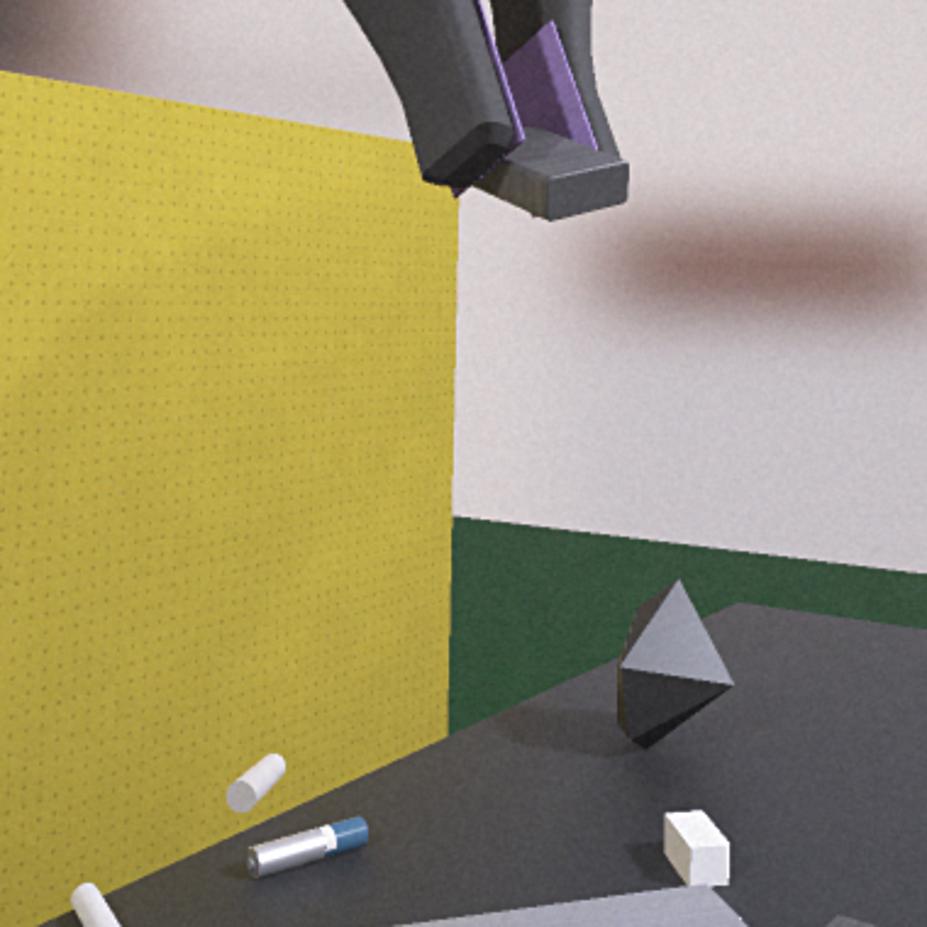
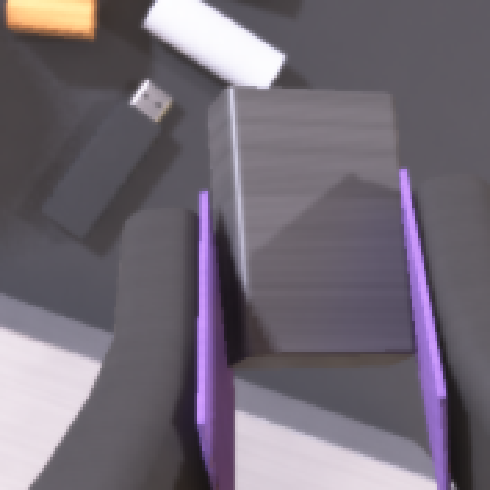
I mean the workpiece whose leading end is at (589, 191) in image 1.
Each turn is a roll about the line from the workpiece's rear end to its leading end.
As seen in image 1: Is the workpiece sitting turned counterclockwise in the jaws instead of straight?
yes
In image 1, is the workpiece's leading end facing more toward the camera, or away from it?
toward
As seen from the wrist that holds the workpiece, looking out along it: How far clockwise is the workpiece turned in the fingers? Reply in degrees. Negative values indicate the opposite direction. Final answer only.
23
